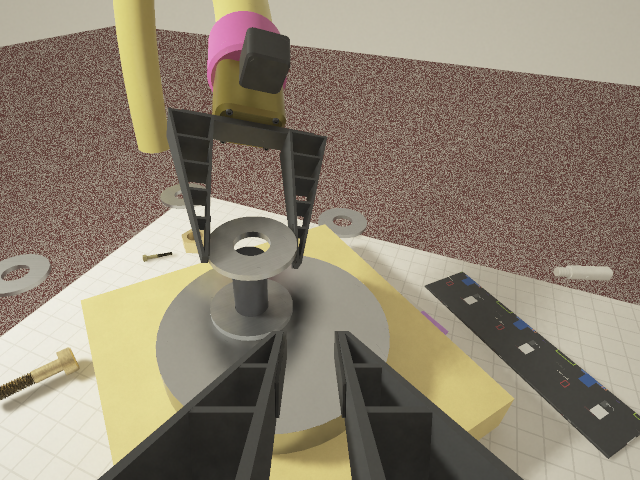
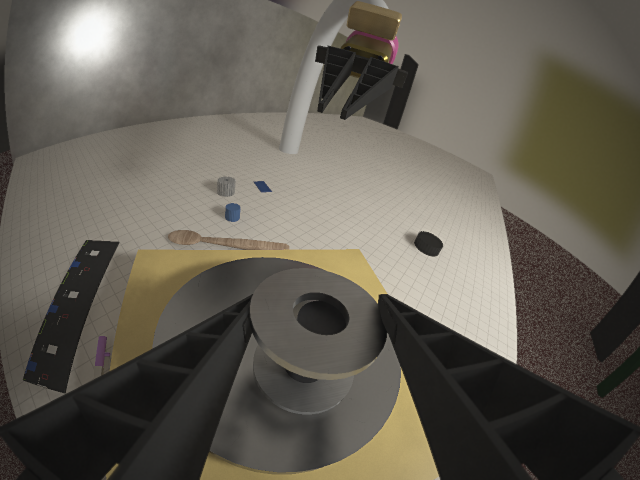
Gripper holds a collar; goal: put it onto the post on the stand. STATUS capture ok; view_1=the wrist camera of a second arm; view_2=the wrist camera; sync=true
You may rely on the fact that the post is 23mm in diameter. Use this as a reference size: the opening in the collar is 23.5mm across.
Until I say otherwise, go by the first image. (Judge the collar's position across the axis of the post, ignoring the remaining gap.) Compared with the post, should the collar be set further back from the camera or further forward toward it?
Further forward
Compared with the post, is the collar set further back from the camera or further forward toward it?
Further back
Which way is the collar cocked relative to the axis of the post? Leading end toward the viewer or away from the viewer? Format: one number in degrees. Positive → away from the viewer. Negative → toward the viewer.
+4.0
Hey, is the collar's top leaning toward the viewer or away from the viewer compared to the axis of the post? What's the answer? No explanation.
Toward
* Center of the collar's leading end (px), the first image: (252, 248)
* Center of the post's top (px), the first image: (248, 257)
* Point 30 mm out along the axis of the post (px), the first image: (245, 217)
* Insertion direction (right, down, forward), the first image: [-0.03, 0.80, 0.60]
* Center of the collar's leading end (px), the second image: (318, 319)
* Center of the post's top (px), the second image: (323, 320)
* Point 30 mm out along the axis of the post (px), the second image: (343, 270)
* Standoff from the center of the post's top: 4 mm
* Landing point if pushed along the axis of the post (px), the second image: (316, 325)
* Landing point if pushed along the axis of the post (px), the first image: (252, 253)
